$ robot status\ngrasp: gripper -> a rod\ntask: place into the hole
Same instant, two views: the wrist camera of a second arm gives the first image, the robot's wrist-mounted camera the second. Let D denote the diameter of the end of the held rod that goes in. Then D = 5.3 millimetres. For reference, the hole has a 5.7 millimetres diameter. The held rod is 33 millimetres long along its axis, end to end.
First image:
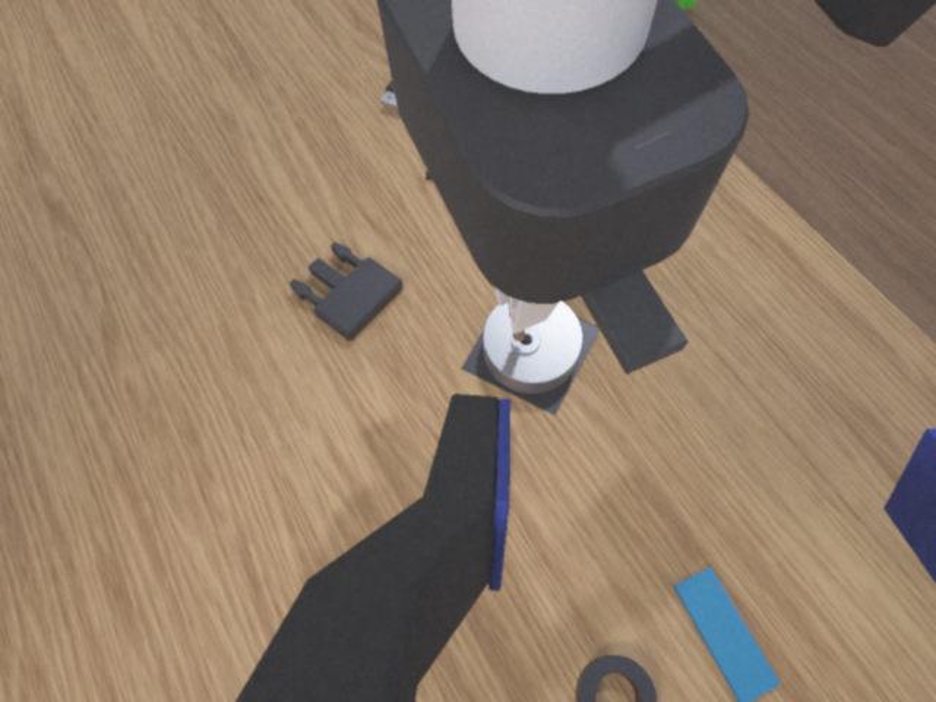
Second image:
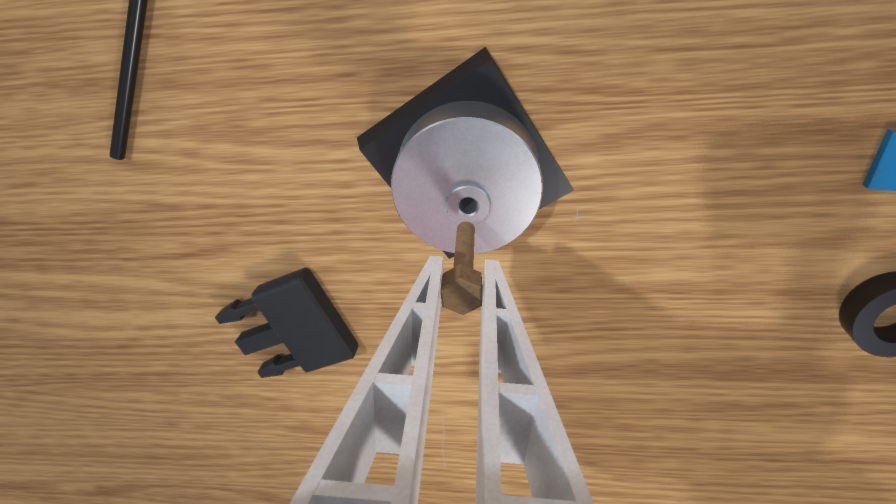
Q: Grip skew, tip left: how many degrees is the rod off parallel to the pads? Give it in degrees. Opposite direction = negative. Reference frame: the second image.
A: 0
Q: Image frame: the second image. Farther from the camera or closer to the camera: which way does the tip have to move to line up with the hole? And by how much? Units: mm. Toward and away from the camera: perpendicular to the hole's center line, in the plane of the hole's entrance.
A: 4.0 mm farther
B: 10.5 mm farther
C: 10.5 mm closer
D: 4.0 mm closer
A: D
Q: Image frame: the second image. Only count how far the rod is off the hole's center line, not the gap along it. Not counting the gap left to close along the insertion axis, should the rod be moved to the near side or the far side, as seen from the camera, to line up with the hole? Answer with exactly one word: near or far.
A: near
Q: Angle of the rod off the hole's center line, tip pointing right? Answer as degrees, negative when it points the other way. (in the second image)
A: 0
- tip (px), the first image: x=518, y=336
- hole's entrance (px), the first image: x=525, y=339
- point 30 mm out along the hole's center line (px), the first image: x=529, y=310
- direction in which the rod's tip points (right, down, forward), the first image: [0.04, 0.38, 0.93]
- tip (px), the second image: x=465, y=229
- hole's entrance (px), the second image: x=468, y=206
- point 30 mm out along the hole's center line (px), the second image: x=464, y=262
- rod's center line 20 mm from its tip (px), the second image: x=463, y=267
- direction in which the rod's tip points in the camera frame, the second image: [0.06, -0.55, 0.83]
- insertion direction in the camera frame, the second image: [0.06, -0.55, 0.84]
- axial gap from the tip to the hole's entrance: 6.7 mm
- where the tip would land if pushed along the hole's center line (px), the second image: x=466, y=218
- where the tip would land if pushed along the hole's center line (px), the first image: x=517, y=342
